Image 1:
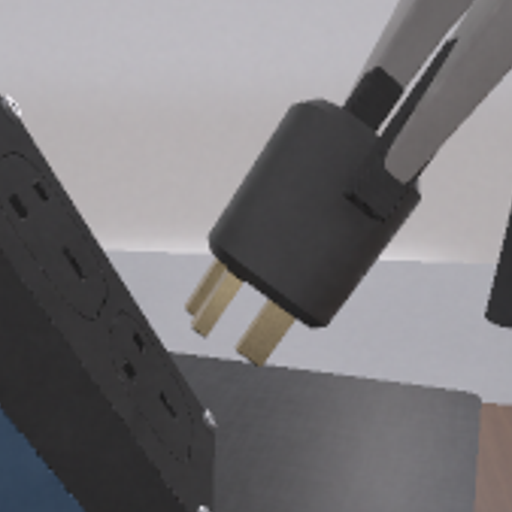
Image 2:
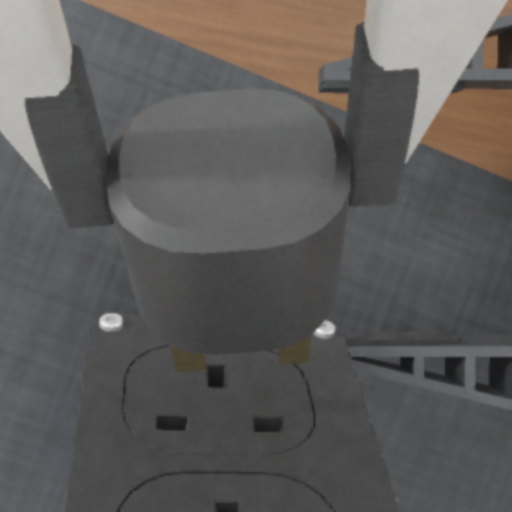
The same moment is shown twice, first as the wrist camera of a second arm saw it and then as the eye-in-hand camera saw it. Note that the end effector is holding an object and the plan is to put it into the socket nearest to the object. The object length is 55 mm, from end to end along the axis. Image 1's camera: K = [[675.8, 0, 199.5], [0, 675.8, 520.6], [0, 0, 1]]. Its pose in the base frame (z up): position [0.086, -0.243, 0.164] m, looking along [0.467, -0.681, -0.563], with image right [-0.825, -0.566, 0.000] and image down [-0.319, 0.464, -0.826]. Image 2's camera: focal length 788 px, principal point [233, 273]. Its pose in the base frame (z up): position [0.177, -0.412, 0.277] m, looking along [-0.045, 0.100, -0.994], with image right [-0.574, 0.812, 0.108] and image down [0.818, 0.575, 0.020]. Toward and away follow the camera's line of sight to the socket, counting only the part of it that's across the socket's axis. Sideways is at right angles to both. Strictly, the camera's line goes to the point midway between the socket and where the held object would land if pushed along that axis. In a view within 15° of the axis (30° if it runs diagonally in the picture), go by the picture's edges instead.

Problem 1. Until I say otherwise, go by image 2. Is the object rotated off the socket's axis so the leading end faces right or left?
right

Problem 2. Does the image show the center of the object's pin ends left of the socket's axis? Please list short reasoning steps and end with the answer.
Leading end at [239, 321], socket at [218, 395]
Gap along the axis ≈ 22.8 mm
Pushed straight in, it lands at [230, 400]
Its miss has a component of 12.2 px right
Scale that way ≈ 4.22 px/mm
Offset = 12.2 / 4.22 = 2.9 mm
Answer: no

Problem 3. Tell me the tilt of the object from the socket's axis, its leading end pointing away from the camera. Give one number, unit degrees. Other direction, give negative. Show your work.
If it were straight, the object would be seen about 55° from end-on
It's seen about 30° from end-on
Its back end leans 55 - 30 = 25° toward the camera, so its leading end points away from the camera
Answer: 25

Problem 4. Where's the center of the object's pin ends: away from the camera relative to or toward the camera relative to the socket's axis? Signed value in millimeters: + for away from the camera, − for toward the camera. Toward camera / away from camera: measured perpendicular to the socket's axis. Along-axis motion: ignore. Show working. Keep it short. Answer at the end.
Image 2: leading end at [239, 321], socket at [218, 395]
Image 1: leading end at [224, 342], socket at [154, 385]
Let g be the gap along the axis, d the offset away from image 2's camera, and s the offset to the right in image 2
s ≈ 2.9 mm
In image 2 it looks 16.5 mm out along the axis: 0.76 g + 0.64 d - 0.01 s = 16.5
In image 1 it looks -0.9 mm across the axis (down is positive): 0.99 d + 0.17 s = -0.9
Solving: g = 22.9 mm, d = -1.4 mm
Answer: -1.4
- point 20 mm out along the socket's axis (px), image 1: [218, 349]
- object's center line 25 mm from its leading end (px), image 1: [282, 257]
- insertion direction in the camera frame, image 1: [-0.86, 0.41, 0.31]
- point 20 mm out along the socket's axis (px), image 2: [225, 326]
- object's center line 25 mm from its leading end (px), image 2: [234, 257]
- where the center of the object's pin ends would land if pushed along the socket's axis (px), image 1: [150, 383]
